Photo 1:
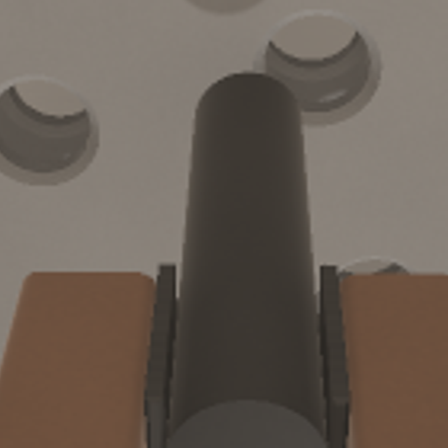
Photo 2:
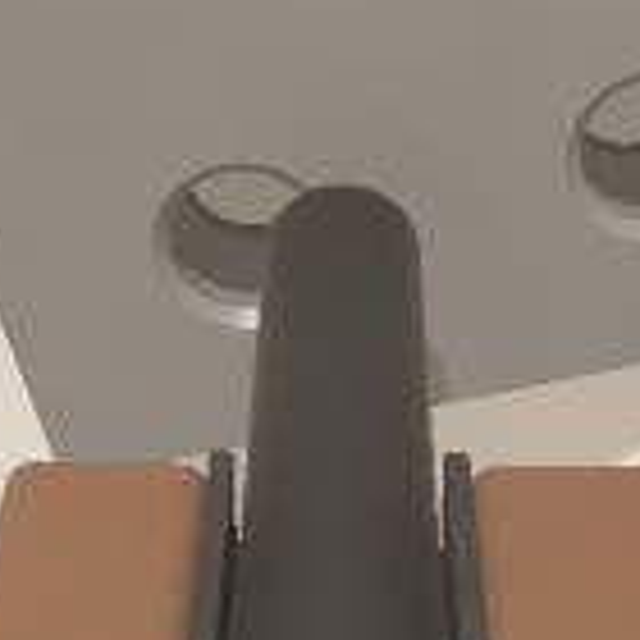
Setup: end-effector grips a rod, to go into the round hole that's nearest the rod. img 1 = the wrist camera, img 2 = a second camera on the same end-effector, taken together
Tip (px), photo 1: x=248, y=121
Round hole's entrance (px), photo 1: x=317, y=68
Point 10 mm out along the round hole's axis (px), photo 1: x=321, y=102
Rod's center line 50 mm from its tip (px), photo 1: x=247, y=368
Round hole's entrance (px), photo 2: x=244, y=247
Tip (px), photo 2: x=342, y=255
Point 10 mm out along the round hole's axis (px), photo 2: x=238, y=301
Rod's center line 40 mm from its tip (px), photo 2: x=339, y=535
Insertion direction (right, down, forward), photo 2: [-0.02, -0.54, 0.84]
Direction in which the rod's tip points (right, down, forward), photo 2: [-0.01, -0.55, 0.84]
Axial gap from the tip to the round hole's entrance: 8.2 mm
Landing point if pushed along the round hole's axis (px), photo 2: x=342, y=212
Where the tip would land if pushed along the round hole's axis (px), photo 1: x=248, y=93
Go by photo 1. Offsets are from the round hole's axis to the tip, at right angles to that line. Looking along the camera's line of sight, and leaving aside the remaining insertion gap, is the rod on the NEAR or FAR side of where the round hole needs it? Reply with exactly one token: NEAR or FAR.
FAR
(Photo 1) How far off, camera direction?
3.0 mm too far from the camera.
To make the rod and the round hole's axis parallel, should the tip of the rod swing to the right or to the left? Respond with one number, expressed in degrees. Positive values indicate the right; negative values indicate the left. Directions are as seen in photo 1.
0
